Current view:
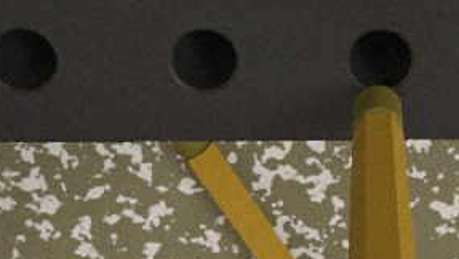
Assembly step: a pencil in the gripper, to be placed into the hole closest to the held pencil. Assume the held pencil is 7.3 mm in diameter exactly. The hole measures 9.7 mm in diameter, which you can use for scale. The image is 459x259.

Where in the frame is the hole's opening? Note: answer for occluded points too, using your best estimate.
(380, 61)
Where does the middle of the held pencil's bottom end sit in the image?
(377, 104)
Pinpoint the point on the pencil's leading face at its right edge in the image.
(394, 104)
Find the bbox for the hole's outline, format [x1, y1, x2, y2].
[349, 32, 411, 90]
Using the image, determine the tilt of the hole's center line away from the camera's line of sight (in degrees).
22°
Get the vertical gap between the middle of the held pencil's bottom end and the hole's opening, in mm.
2.2 mm
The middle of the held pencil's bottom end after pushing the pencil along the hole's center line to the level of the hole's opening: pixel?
(377, 98)
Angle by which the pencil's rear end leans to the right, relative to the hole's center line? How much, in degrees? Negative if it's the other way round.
1
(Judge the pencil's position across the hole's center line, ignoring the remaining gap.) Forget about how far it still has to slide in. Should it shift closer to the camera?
Yes
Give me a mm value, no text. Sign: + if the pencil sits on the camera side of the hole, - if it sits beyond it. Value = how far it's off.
-6.2
